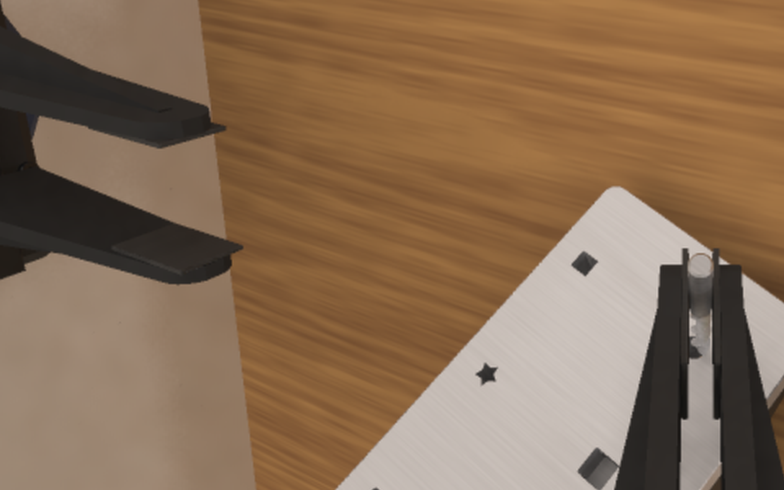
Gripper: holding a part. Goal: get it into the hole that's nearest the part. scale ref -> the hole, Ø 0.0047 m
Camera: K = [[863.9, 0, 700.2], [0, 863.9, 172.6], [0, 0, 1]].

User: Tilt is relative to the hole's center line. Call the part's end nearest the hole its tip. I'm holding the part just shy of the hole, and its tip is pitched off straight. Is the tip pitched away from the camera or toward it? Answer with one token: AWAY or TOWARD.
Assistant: AWAY
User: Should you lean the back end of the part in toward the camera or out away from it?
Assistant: away
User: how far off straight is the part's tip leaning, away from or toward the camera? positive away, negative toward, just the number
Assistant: +2°
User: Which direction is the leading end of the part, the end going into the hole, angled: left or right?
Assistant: left
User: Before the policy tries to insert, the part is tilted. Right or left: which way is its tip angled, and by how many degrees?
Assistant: Left, 2 degrees
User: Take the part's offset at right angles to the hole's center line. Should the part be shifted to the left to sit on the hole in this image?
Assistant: Yes
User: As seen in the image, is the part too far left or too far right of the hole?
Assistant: Too far right
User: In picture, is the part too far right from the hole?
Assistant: Yes
